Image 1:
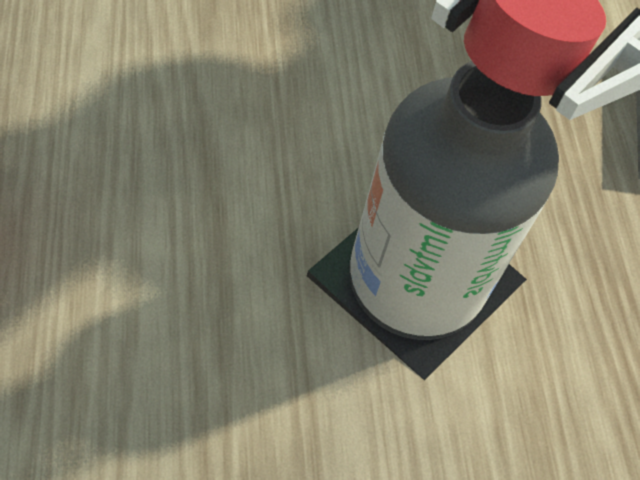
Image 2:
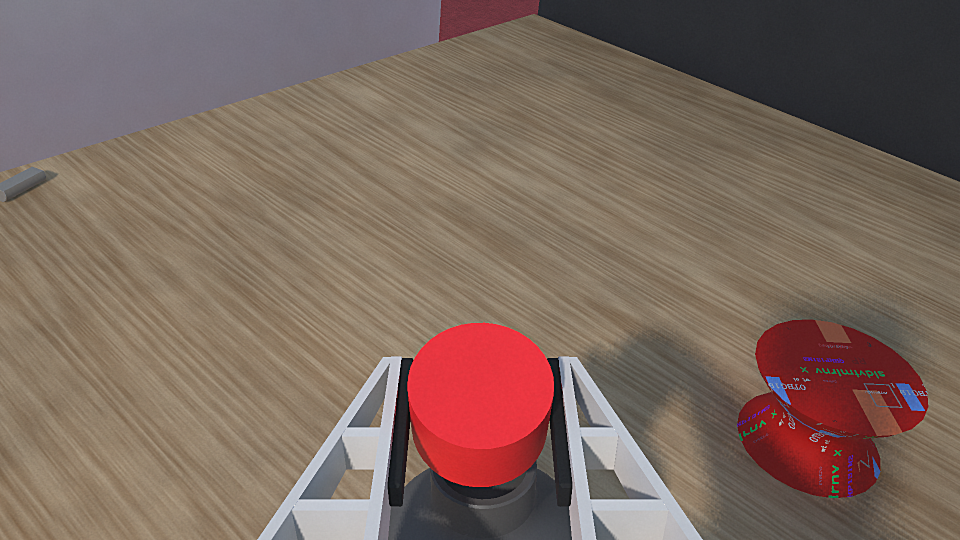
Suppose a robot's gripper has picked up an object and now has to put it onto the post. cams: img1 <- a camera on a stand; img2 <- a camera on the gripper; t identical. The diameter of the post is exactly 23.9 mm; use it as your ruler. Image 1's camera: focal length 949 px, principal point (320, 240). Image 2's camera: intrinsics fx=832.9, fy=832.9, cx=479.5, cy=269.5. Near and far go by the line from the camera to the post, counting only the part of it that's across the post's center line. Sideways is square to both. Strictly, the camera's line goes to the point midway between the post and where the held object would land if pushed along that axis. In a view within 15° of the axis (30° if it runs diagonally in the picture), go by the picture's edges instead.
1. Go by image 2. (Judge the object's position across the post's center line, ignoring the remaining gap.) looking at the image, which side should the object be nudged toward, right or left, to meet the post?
right
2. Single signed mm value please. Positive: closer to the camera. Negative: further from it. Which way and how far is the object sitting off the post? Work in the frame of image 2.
2
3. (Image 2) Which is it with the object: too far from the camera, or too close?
Too close to the camera, 2 mm.
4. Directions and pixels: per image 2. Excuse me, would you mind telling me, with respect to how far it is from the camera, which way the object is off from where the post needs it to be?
Too near the camera
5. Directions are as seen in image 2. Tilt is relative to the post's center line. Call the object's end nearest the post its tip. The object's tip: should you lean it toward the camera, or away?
toward
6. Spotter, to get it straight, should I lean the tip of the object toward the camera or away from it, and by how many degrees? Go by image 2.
Toward the camera, 15°
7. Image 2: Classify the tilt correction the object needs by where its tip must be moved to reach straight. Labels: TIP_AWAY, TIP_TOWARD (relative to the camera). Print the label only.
TIP_TOWARD
